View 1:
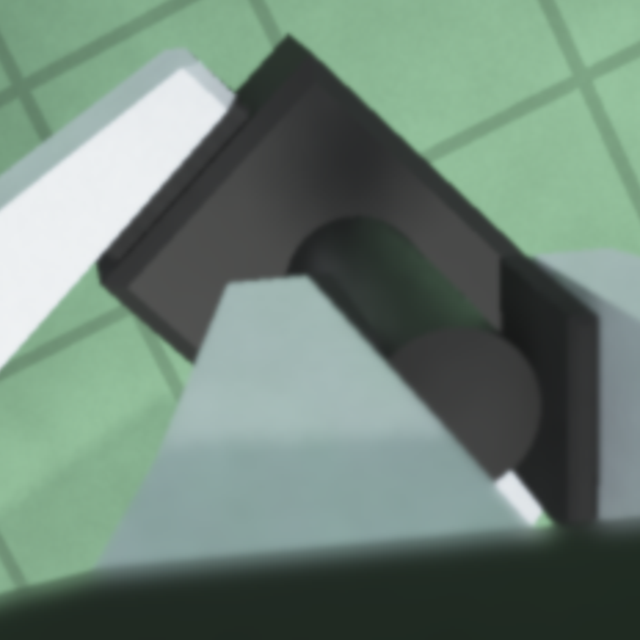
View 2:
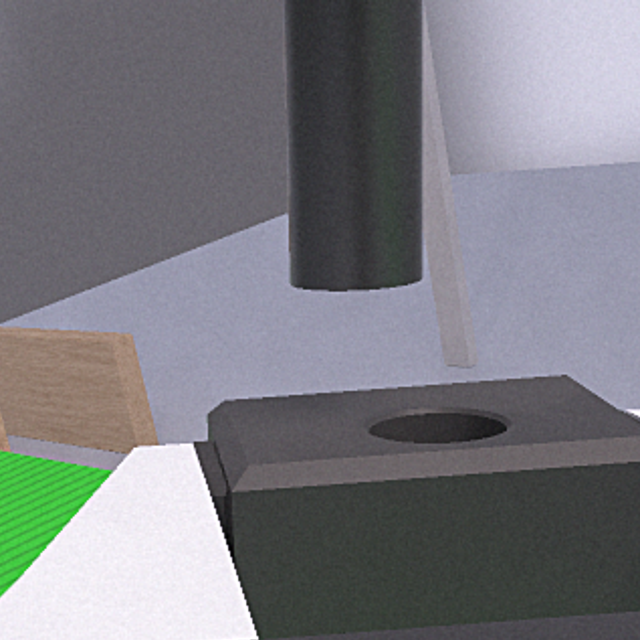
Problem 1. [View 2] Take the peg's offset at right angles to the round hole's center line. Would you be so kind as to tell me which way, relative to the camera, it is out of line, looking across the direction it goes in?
Away from the camera
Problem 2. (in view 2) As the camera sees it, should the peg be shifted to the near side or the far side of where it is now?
the near side
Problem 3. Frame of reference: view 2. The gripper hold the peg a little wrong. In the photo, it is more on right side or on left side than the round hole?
Left side
